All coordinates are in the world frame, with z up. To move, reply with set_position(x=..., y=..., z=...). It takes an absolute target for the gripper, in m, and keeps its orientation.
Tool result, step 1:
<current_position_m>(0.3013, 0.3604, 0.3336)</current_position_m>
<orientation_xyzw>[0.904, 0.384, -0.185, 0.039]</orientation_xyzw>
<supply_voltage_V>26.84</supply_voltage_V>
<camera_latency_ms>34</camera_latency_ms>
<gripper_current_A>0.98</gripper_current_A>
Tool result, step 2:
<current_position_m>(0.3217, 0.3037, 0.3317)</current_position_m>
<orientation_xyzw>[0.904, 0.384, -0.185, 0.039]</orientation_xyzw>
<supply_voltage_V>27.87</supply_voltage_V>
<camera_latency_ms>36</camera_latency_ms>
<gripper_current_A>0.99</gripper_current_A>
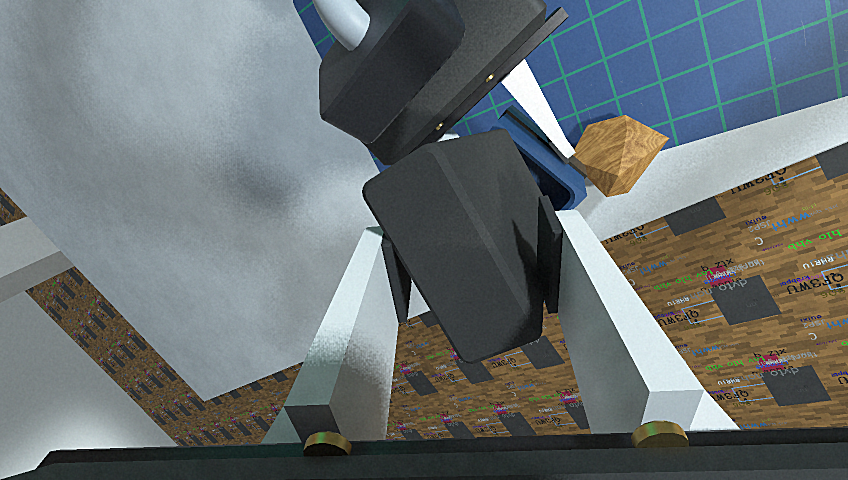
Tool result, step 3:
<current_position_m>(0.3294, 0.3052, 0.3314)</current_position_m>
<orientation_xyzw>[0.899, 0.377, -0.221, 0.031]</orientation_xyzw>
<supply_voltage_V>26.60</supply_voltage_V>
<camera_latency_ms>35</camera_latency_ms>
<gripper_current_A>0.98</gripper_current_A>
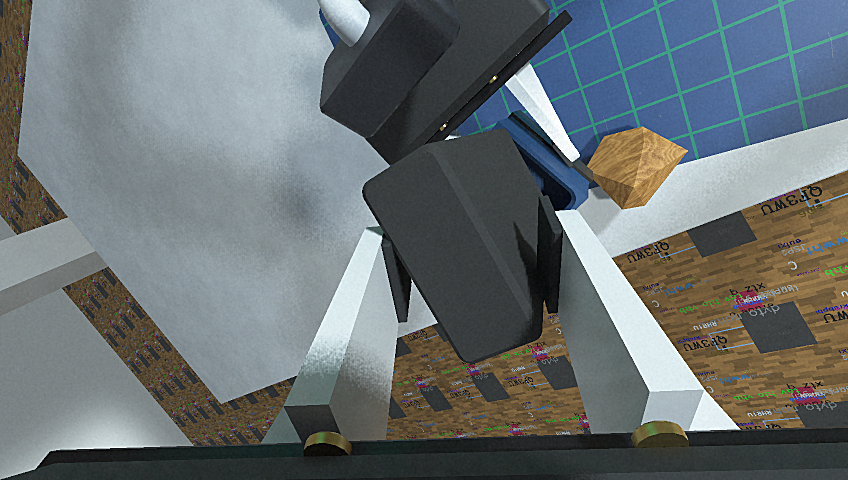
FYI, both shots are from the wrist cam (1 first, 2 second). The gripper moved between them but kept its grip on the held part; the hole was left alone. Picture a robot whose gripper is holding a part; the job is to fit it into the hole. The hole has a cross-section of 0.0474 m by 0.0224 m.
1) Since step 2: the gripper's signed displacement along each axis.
(0.0077, 0.0015, -0.0003)
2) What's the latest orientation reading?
[0.899, 0.377, -0.221, 0.031]
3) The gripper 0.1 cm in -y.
set_position(x=0.3294, y=0.3042, z=0.3314)
